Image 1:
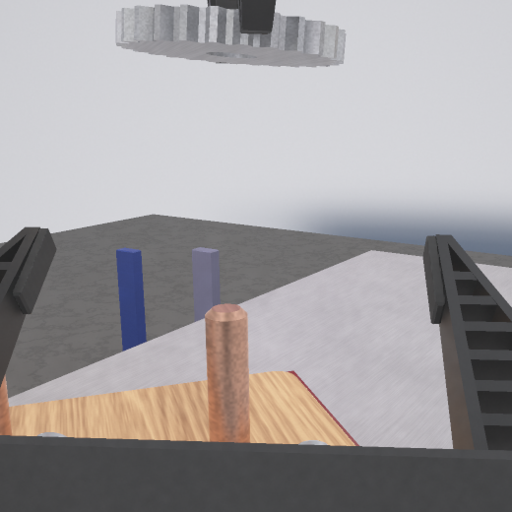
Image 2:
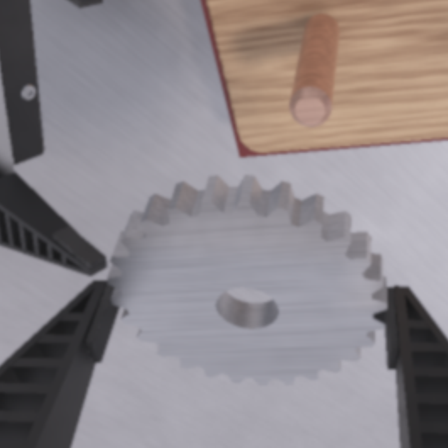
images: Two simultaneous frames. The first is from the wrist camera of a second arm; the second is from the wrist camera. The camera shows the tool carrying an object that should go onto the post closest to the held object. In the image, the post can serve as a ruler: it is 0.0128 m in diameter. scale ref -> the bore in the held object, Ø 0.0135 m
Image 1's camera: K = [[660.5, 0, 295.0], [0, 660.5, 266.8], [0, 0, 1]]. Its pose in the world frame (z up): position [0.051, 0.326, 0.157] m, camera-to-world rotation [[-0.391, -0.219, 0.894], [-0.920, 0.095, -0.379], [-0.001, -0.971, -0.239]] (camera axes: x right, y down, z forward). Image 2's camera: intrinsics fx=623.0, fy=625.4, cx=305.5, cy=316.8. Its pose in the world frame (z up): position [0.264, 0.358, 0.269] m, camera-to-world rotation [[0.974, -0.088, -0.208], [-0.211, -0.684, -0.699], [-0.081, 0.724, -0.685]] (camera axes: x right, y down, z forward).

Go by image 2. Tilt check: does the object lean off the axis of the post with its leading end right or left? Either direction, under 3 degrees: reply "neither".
neither

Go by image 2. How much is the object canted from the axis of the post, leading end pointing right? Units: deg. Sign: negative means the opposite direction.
-1

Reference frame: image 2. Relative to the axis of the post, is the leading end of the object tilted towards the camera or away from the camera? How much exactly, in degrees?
4 degrees towards

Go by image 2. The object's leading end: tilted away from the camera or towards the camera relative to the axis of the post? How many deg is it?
4 degrees towards

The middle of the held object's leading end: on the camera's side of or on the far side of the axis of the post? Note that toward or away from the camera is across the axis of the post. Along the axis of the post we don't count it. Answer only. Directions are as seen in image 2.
far side

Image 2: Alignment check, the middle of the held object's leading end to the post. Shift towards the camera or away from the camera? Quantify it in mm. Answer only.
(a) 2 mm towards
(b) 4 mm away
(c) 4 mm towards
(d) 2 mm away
c

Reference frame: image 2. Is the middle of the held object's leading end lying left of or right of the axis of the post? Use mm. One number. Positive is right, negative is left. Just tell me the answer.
-7

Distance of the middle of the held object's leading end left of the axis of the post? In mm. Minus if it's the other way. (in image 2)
7
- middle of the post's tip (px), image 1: (226, 308)
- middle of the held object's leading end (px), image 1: (231, 55)
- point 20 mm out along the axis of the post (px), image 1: (224, 242)
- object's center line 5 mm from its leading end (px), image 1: (232, 35)
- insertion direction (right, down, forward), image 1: [0.00, 0.97, 0.24]
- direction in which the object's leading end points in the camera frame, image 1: [-0.07, 0.97, 0.22]
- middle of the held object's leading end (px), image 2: (251, 283)
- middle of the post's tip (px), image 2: (309, 110)
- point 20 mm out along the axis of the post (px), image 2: (304, 147)
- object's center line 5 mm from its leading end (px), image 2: (248, 300)
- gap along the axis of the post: 72 mm
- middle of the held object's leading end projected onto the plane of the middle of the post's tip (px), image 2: (285, 118)
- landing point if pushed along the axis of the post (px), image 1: (237, 315)
